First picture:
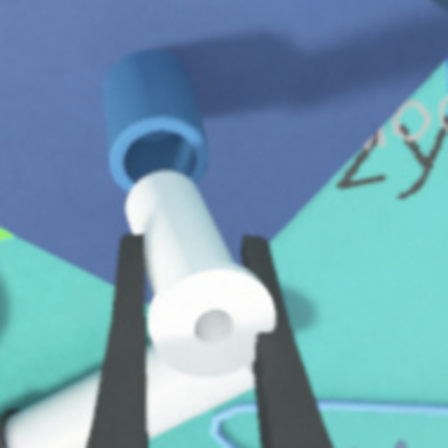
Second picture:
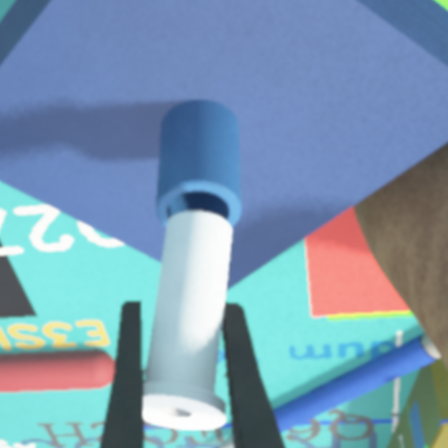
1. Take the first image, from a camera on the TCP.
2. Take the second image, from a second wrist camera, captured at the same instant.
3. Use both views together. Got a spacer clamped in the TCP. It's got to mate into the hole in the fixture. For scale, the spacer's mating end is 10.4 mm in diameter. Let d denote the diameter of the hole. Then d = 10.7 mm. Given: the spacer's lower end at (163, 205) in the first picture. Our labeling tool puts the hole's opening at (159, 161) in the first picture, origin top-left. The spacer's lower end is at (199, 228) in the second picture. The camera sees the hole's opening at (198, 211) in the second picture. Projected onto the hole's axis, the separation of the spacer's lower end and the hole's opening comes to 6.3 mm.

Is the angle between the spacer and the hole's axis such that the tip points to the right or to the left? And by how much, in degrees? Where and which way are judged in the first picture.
left, 6°

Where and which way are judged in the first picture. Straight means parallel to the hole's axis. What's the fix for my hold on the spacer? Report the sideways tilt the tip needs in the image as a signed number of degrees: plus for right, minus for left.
6°

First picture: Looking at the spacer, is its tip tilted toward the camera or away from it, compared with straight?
away

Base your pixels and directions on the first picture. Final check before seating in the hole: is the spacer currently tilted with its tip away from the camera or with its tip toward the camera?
It is tilted with its tip 10° away from the camera.

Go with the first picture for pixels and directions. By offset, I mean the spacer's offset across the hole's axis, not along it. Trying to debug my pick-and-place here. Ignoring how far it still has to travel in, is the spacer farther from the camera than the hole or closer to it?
Farther

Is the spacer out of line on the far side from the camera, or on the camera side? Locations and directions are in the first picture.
On the far side from the camera, 3.1 mm.

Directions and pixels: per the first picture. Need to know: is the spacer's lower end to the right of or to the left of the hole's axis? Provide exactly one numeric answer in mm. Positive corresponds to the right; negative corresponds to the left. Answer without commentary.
-0.5
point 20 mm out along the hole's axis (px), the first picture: (174, 249)
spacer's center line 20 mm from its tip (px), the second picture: (184, 343)
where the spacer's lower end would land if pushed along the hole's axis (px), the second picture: (199, 199)
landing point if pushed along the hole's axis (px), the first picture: (159, 179)

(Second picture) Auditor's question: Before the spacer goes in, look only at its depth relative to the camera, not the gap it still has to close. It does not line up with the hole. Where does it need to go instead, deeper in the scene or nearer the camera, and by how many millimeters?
Deeper in the scene, 3.2 mm

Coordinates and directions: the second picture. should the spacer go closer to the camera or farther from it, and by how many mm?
farther from the camera, 3.2 mm
